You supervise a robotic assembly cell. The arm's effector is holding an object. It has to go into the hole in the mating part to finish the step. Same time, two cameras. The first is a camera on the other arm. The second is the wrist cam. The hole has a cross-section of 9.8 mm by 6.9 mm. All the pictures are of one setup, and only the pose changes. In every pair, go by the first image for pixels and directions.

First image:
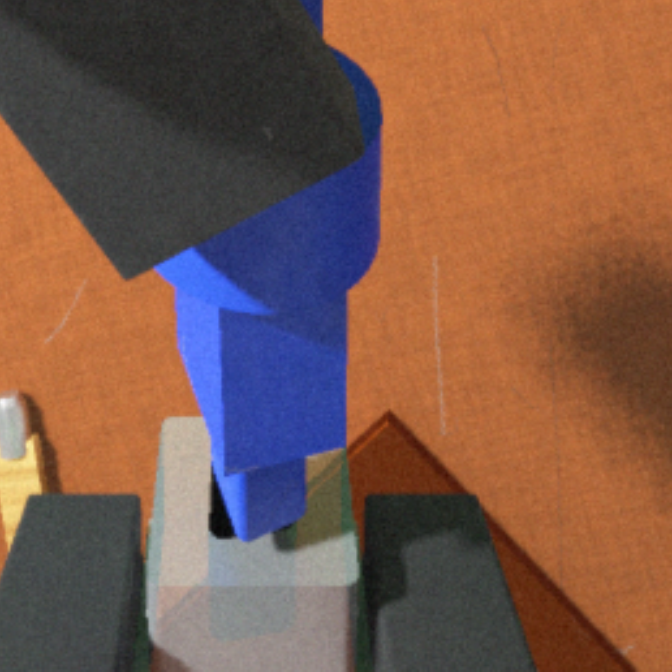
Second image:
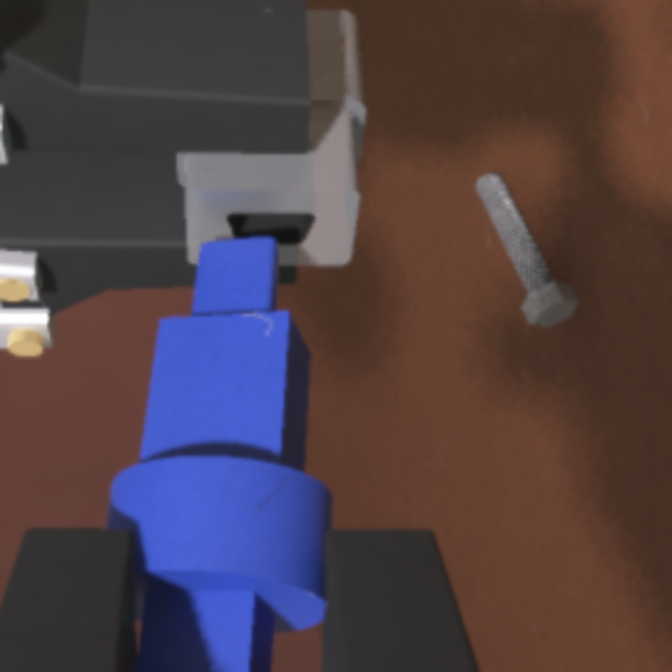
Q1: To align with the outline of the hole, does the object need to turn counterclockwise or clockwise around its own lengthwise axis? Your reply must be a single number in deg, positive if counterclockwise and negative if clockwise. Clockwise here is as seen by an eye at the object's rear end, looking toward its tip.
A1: -17
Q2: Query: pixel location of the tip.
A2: (260, 493)
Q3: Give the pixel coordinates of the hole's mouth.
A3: (252, 493)
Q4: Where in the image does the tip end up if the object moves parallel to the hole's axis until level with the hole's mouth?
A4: (260, 520)

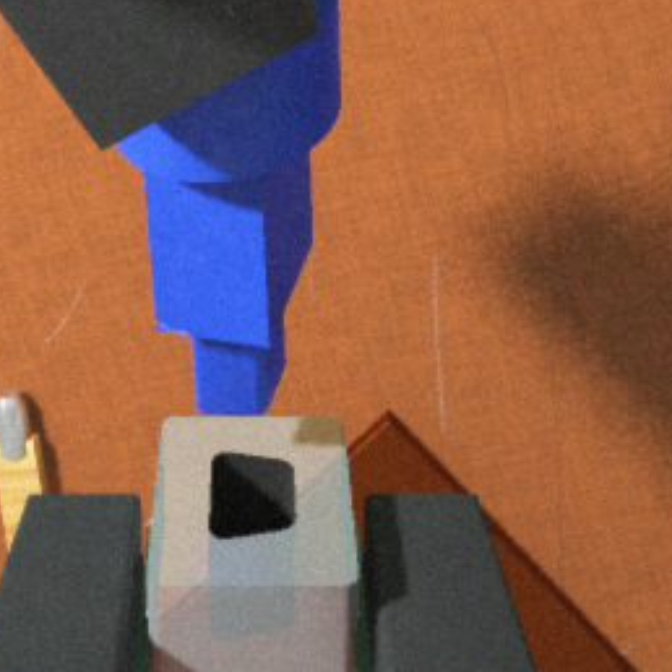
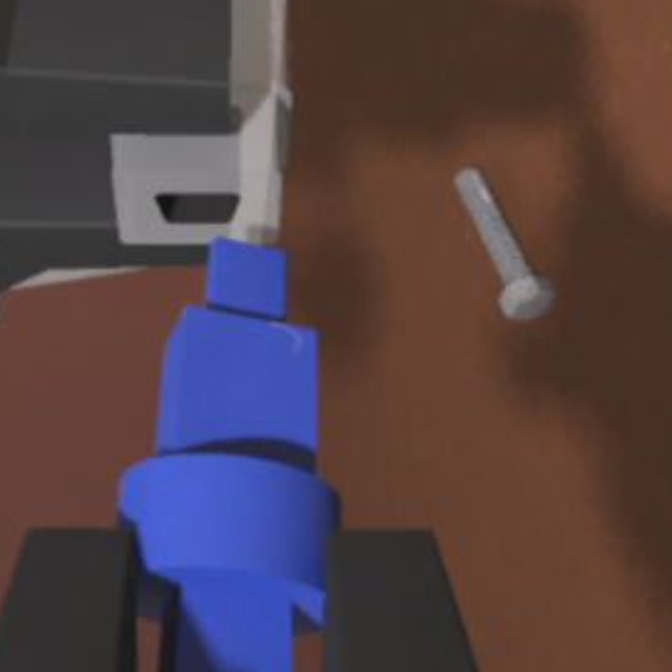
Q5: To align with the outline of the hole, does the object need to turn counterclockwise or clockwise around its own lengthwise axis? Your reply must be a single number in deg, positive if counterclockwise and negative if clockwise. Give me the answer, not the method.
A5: 16
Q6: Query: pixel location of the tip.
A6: (244, 384)
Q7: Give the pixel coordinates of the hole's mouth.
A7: (252, 493)
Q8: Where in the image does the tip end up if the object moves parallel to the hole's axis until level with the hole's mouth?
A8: (244, 449)

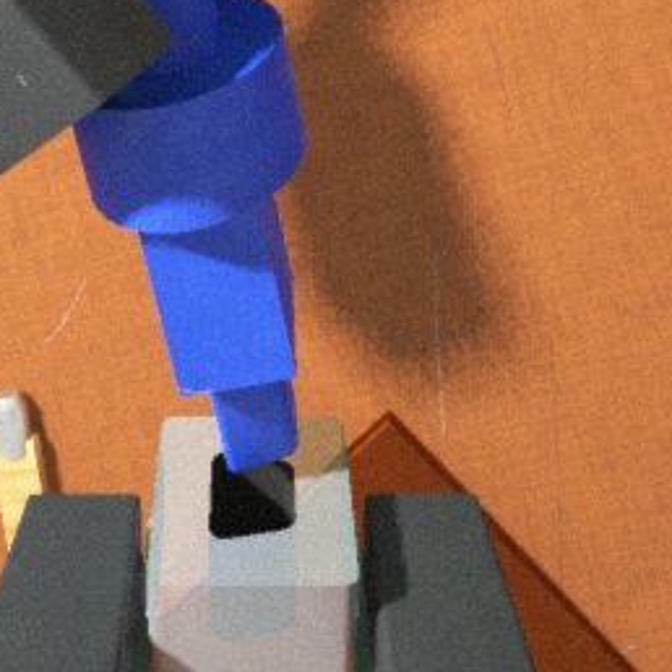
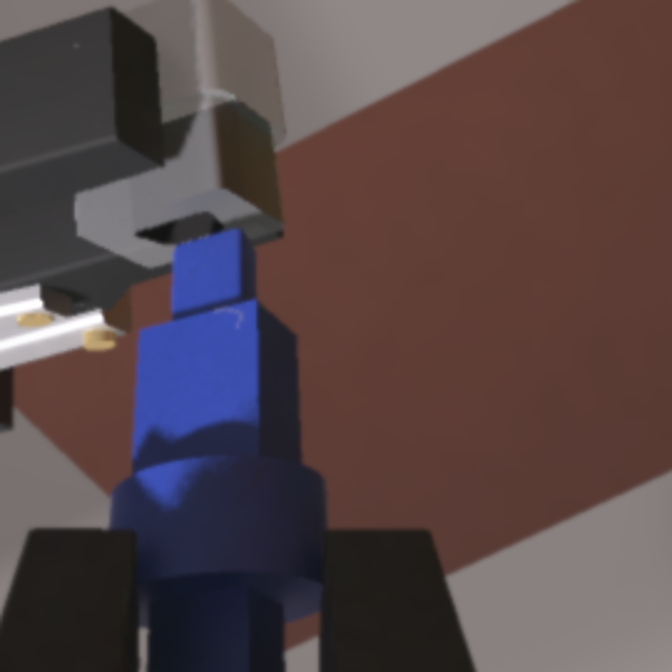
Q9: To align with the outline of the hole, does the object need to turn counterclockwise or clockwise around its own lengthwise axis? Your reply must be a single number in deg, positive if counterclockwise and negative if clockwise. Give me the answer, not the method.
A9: 0
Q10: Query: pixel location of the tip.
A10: (263, 432)
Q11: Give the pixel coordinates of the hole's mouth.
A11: (252, 493)
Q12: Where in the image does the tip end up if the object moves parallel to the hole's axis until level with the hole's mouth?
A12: (263, 460)

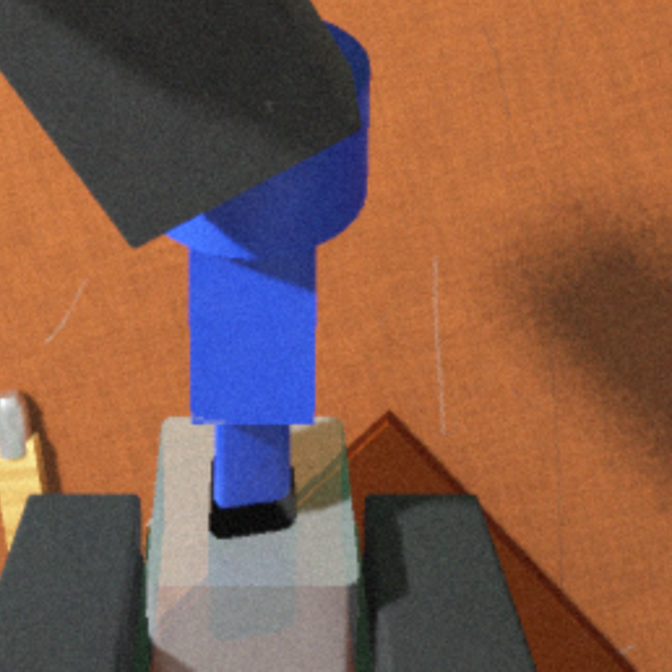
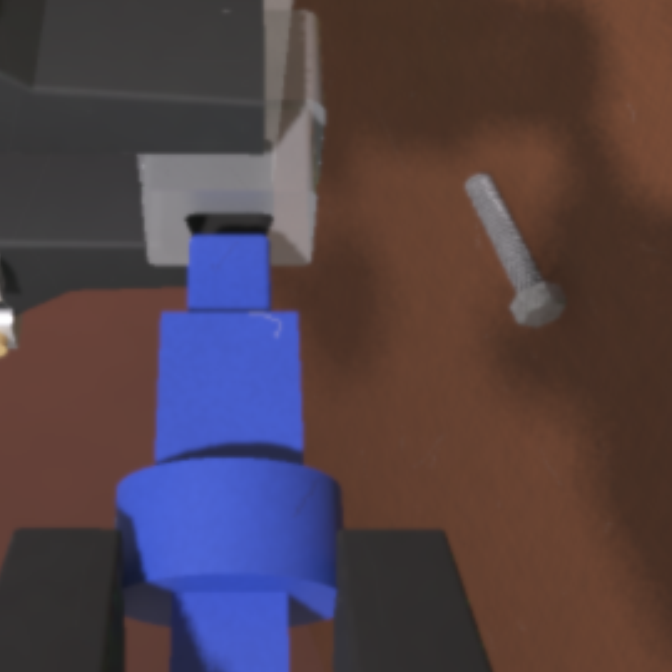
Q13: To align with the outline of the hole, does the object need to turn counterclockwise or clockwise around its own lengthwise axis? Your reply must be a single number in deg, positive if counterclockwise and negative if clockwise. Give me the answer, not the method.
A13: 0
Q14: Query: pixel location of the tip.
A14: (252, 469)
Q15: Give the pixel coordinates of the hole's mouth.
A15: (252, 493)
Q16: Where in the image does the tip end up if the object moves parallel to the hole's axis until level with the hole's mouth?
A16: (252, 493)

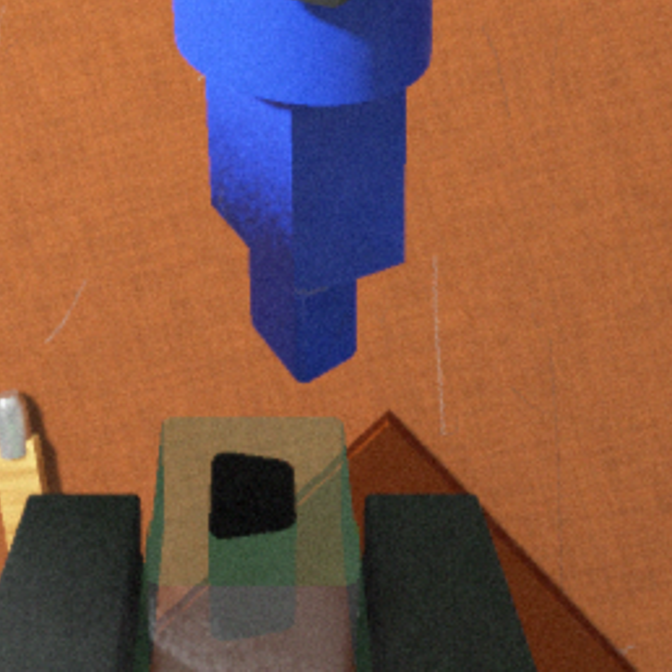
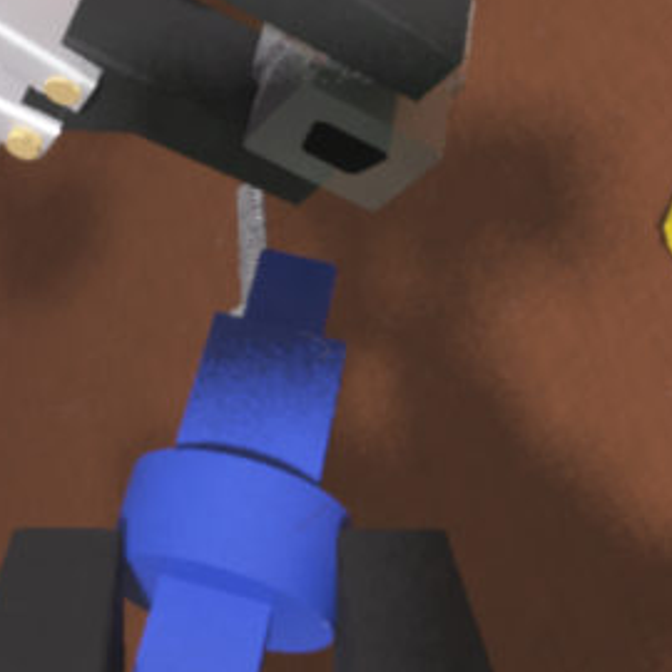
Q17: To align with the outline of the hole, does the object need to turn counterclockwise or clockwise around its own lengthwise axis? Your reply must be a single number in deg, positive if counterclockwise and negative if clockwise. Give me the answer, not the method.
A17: -26
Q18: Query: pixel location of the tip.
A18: (306, 342)
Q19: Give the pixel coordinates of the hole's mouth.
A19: (252, 493)
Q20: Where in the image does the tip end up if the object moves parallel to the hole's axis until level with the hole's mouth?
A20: (304, 496)

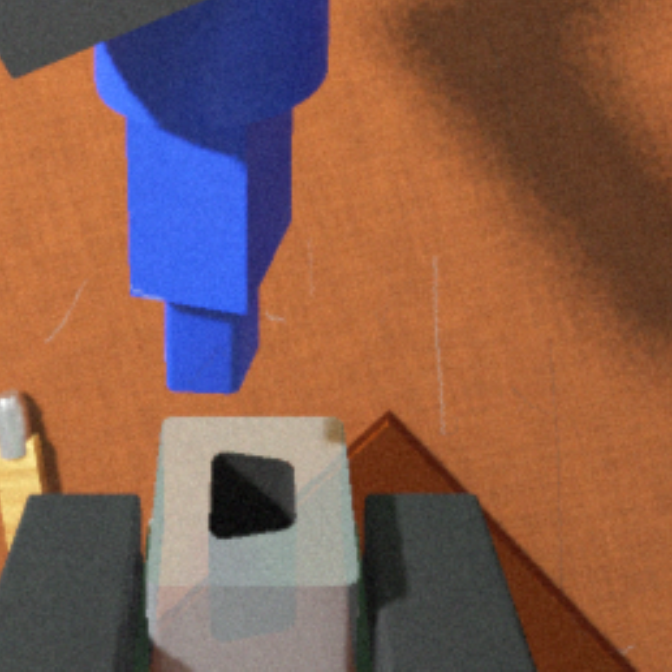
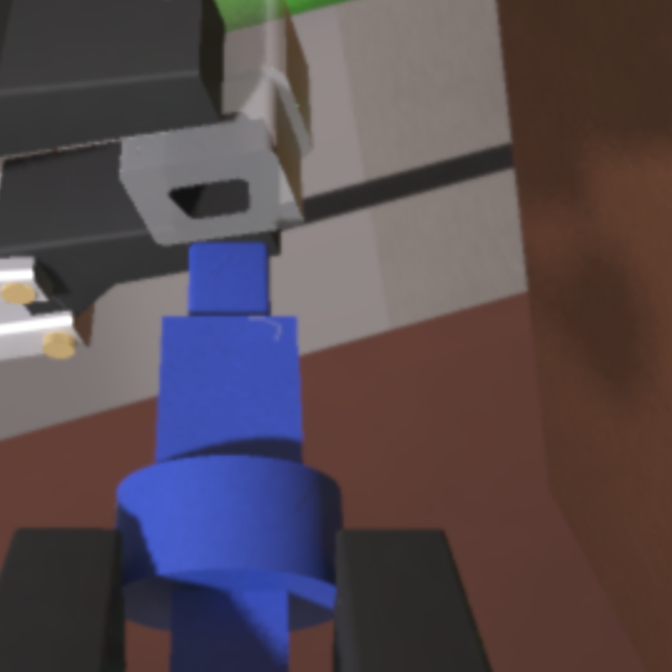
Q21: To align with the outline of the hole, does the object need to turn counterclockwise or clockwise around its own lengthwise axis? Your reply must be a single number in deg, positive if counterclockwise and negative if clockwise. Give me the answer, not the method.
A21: 15
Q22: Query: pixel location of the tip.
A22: (215, 364)
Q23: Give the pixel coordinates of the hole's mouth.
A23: (252, 493)
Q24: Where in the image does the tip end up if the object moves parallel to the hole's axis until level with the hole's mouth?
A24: (216, 467)
